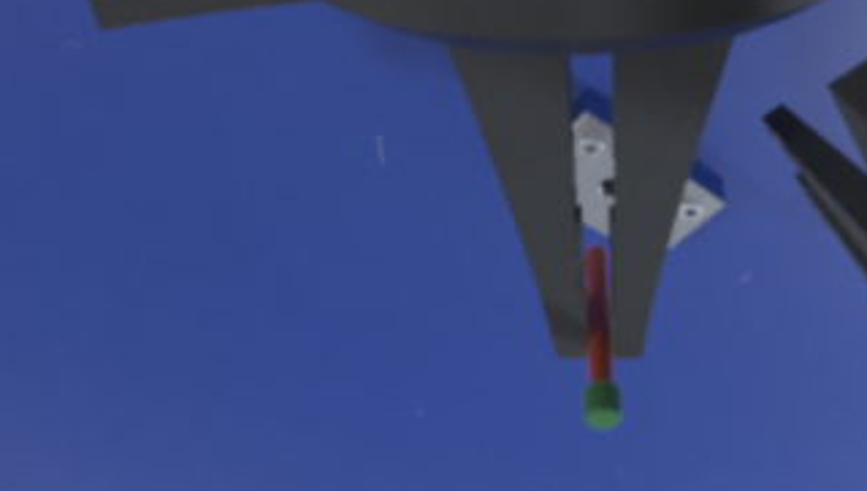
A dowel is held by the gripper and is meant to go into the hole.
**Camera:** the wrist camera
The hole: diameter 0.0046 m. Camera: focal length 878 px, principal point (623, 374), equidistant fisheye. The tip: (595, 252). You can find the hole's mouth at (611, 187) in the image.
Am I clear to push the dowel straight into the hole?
No. Tilt the dowel's back end 3 degrees to the left, pivoting on its tip. Shift the dowel 2.8 mm to the right and 0.6 mm nearer to the camera. Then push it straight in.

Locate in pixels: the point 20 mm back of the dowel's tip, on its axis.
(598, 330)

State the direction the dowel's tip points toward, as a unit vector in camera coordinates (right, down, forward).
[-0.05, -0.80, 0.60]

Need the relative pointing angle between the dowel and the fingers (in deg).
90

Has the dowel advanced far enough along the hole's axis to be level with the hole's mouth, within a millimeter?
no

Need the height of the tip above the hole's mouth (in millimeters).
18.9

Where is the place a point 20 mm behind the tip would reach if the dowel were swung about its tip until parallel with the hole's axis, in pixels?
(593, 331)

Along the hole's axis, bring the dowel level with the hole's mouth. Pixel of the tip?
(597, 189)

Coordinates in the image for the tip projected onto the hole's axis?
(610, 251)
